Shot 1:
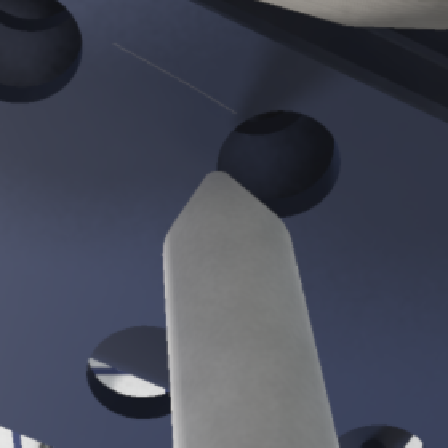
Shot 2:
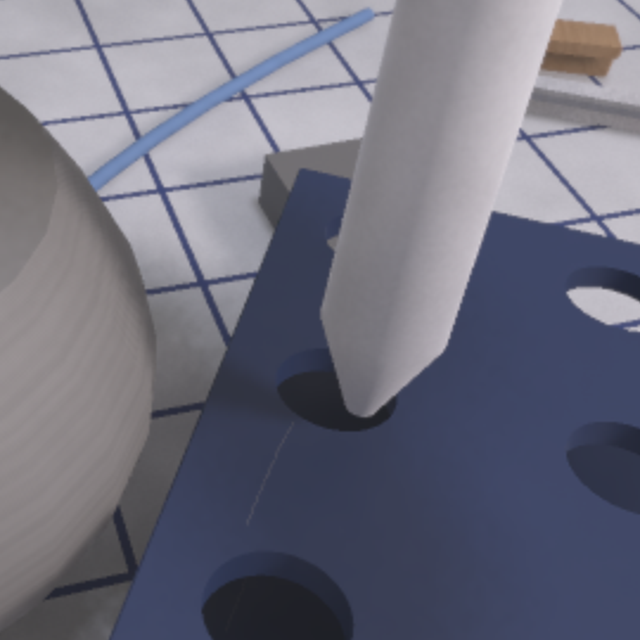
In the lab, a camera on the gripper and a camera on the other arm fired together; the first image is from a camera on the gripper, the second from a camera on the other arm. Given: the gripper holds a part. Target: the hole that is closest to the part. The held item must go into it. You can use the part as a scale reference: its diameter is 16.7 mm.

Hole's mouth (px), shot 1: (278, 165)
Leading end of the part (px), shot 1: (217, 183)
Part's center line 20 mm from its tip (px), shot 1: (231, 279)
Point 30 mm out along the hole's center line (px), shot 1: (314, 306)
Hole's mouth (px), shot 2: (336, 388)
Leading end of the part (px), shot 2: (360, 406)
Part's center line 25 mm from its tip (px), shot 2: (401, 262)
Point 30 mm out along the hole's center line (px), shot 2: (376, 221)
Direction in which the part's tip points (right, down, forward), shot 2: [-0.09, 0.80, 0.59]
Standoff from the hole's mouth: 5.3 mm
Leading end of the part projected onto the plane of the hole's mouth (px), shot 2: (353, 433)
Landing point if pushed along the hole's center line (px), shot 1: (214, 162)
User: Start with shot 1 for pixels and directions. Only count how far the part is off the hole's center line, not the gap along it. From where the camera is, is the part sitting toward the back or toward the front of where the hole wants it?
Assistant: front
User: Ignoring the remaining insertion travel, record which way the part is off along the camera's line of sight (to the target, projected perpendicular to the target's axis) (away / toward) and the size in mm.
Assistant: Toward, 2.5 mm
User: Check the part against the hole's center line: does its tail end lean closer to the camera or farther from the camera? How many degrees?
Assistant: 1° farther
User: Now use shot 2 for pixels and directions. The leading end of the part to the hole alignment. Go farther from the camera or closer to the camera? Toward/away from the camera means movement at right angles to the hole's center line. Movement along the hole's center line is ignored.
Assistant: Farther
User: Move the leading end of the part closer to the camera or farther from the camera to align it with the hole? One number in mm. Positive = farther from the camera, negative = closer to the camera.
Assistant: 8.6
